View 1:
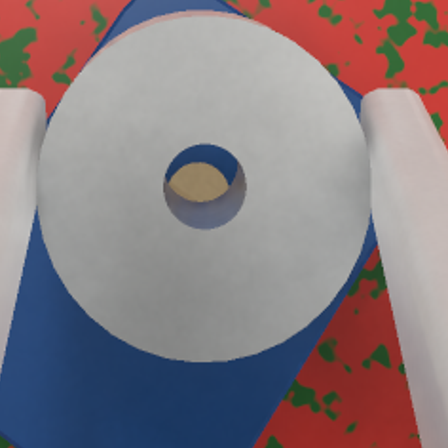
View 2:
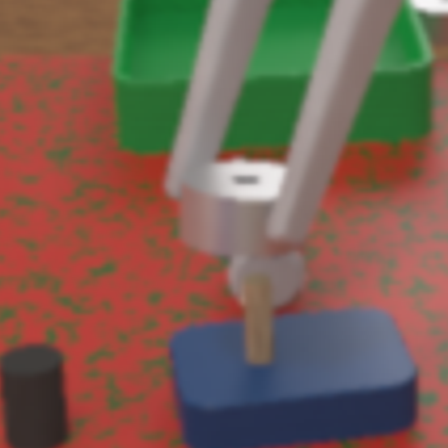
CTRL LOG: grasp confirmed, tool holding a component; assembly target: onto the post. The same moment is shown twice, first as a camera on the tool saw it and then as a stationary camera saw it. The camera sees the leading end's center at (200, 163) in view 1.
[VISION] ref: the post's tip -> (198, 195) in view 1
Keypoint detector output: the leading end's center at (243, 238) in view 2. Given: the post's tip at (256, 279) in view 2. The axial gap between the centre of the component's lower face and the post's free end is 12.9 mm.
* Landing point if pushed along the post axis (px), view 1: (200, 163)
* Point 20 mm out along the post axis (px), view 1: (197, 199)

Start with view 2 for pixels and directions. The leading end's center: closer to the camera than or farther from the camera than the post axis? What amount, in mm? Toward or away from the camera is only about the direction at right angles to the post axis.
Closer, 2 mm

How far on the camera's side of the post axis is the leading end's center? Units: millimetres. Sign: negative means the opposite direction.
2
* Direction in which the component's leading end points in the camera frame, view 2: [-0.05, 0.98, 0.21]
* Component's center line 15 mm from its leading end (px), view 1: (204, 185)
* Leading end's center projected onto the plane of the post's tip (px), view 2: (246, 283)

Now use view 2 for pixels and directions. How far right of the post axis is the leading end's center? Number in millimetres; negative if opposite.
-3
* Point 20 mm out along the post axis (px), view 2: (253, 209)
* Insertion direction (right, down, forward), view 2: [0.03, 0.95, 0.32]
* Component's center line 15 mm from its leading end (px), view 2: (246, 182)

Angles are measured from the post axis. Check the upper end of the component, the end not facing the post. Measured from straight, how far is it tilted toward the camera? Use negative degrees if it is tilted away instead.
-7°

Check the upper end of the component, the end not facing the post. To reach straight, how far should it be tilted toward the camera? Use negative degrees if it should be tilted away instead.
7°

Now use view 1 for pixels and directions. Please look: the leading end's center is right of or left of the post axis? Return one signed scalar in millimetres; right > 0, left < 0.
0
